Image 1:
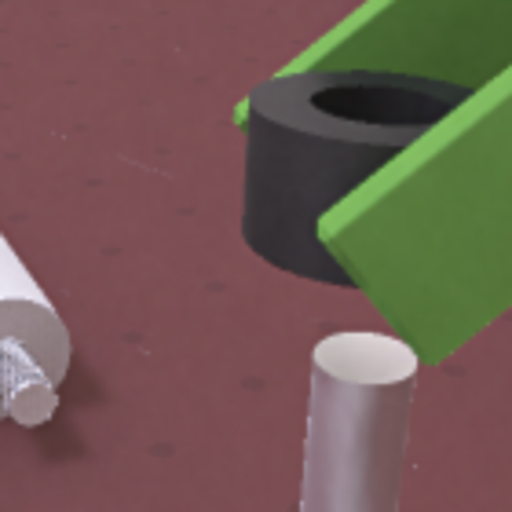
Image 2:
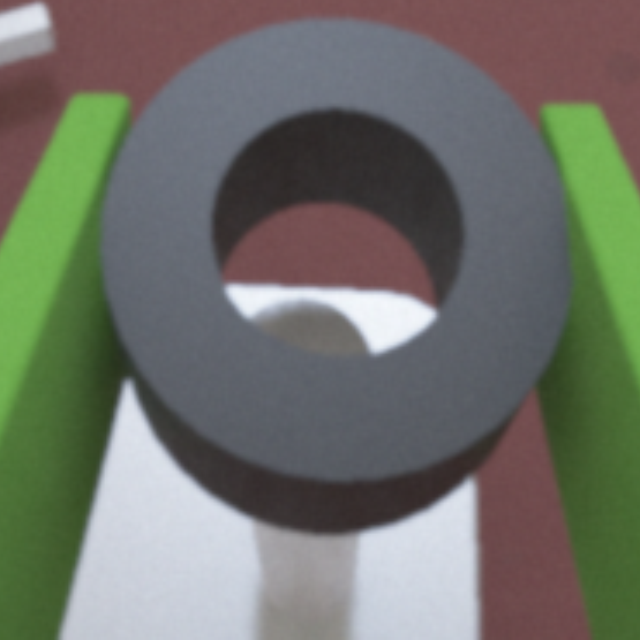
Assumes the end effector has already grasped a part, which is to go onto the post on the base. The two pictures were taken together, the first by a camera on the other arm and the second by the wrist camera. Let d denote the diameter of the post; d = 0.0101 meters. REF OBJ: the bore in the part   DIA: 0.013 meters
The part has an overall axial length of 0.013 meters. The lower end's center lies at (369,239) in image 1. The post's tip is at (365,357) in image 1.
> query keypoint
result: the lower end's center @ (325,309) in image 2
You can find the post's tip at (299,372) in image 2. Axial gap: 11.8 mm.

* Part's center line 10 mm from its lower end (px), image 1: (378,137)
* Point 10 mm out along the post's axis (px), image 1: (375,264)
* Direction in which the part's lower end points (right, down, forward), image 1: [-0.05, 0.91, 0.41]
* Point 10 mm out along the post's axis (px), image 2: (297,321)
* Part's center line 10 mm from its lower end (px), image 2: (334,246)
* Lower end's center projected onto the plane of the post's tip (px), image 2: (325,371)
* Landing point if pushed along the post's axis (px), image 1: (358,349)

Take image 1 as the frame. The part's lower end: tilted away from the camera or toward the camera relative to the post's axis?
Toward

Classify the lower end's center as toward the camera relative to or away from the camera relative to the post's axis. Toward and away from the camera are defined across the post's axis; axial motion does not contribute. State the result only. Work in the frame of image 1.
Away

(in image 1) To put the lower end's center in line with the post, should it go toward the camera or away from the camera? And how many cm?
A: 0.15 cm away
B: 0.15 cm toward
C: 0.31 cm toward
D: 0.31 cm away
B

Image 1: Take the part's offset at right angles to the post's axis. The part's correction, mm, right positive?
0.8 mm
